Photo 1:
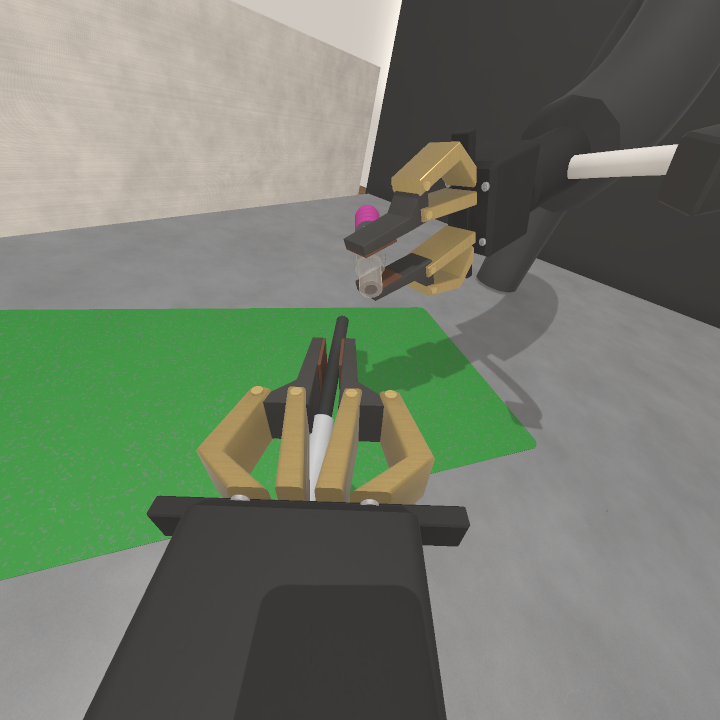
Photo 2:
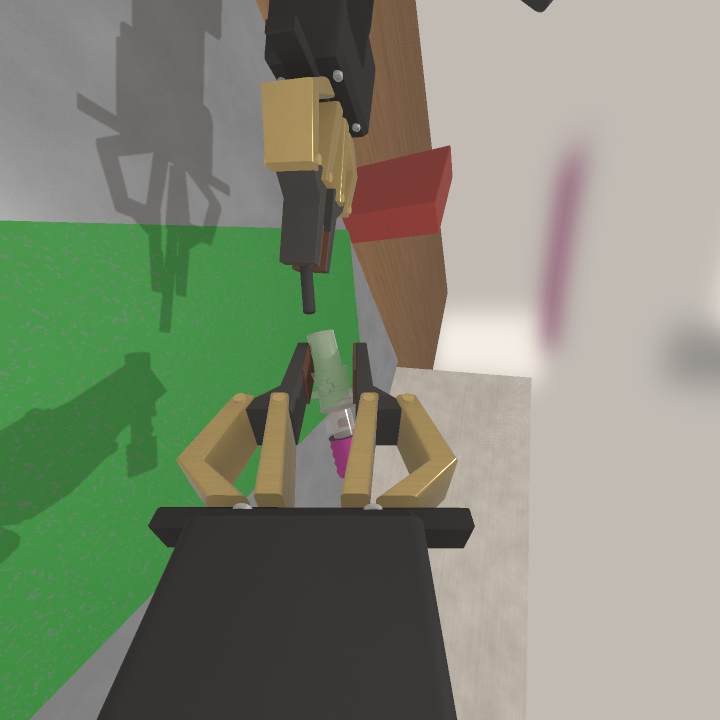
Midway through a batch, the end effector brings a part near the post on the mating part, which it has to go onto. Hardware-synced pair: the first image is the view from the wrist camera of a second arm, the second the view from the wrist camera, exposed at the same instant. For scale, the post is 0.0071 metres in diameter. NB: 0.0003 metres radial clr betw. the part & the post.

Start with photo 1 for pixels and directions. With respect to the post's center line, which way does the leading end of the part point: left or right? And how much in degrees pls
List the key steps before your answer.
Leading end at [370, 289]
50 mm back along its center line: [368, 236]
If it were straight, that would be at [376, 245]
The difference has a component of 9.5 px left
At about 1.47 px/mm, that's 9.5 / 1.47 = 6.5 mm
Its rear end leans asin(6.5 / 50) = 7° that way, so its leading end points right
Answer: 7° right
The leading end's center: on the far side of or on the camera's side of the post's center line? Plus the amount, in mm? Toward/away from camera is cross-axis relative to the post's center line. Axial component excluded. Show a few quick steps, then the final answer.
Photo 1: leading end at [370, 289], post at [342, 319]
Photo 2: leading end at [320, 332], post at [309, 313]
Let g be the gap along the axis, d the offset away from photo 1's camera, and s the offset to the right in photo 1
s ≈ 13.4 mm
In photo 1 it looks 20.2 mm out along the axis: 0.68 g - 0.73 d + 0.04 s = 20.2
In photo 2 it looks 10.1 mm out along the axis: 0.97 g + 0.12 d - 0.21 s = 10.1
Solving: g = 14.9 mm, d = -13.0 mm
Answer: 13.0 mm to the camera's side
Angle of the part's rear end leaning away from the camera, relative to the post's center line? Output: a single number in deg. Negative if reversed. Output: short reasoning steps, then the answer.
Leading end at [370, 289]
50 mm back along its center line: [368, 236]
If it were straight, that would be at [376, 245]
The difference has a component of 8.0 px towards the camera
At about 1.41 px/mm, that's 8.0 / 1.41 = 5.7 mm
Its rear end leans asin(5.7 / 50) = 7° that way, so its leading end points away from the camera
Answer: -7
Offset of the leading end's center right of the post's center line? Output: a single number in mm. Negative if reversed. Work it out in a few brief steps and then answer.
Leading end at [370, 289], post at [342, 319]
Gap along the axis ≈ 14.9 mm
Pushed straight on, it lands at [368, 306]
Its miss has a component of 23.6 px right
Scale that way ≈ 1.76 px/mm
Offset = 23.6 / 1.76 = 13.4 mm
Answer: 13.4
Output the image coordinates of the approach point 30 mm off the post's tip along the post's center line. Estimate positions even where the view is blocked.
[349, 288]
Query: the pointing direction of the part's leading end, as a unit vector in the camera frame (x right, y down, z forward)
[0.01, 0.85, -0.52]
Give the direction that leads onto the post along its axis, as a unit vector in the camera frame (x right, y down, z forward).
[-0.11, 0.78, -0.62]
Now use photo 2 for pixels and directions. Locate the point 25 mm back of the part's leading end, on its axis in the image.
[331, 380]
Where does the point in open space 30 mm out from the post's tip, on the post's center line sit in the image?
[313, 365]
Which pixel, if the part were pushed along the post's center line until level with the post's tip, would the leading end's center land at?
[317, 304]
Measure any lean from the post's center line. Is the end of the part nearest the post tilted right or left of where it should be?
left
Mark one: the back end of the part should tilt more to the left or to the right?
left
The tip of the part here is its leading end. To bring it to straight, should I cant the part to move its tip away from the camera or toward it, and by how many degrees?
Tip away from the camera, 3°
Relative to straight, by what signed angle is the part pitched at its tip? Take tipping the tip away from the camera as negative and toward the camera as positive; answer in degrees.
+3°
